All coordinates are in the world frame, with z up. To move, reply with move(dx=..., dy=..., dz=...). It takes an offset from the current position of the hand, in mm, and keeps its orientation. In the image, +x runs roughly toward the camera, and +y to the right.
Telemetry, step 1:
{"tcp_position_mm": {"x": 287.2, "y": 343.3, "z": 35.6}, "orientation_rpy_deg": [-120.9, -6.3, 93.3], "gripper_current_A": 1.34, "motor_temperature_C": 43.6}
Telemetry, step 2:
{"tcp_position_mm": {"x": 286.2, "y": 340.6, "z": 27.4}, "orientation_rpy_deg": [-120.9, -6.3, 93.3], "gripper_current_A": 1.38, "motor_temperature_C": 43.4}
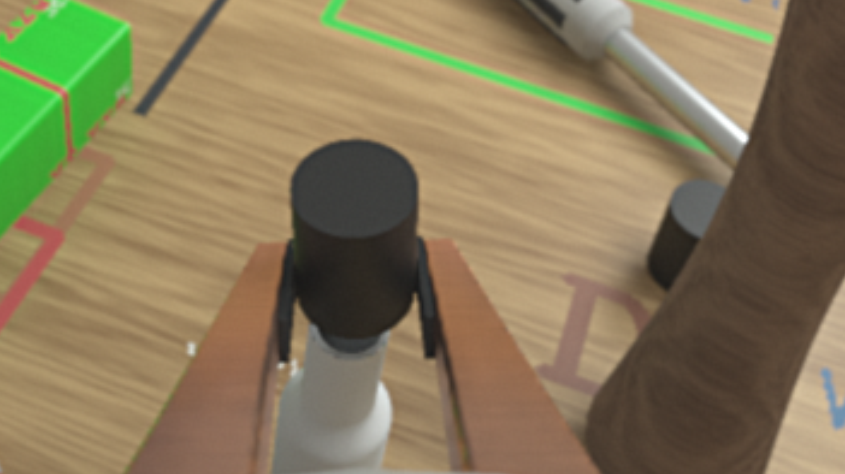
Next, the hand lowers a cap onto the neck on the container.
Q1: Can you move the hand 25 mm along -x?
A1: move(dx=-25.0, dy=0.0, dz=0.0)
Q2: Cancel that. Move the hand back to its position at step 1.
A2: move(dx=1.0, dy=2.7, dz=8.2)
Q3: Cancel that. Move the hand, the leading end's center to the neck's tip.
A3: move(dx=-0.2, dy=0.0, dz=-7.7)
